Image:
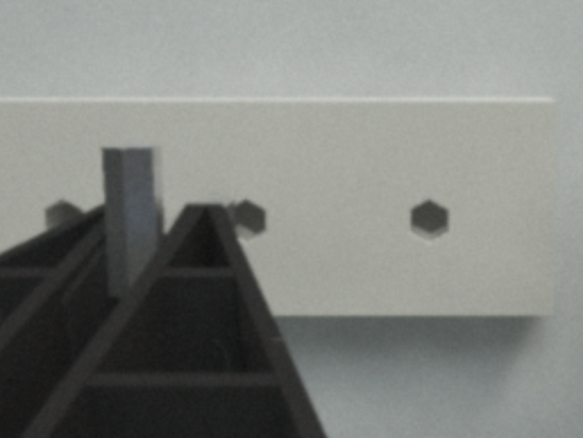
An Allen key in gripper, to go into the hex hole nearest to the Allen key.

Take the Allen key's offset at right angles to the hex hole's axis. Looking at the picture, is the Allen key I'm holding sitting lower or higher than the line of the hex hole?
higher
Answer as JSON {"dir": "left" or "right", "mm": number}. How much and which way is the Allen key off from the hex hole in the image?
{"dir": "left", "mm": 3.9}
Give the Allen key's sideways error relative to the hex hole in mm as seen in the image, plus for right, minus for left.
-3.9 mm
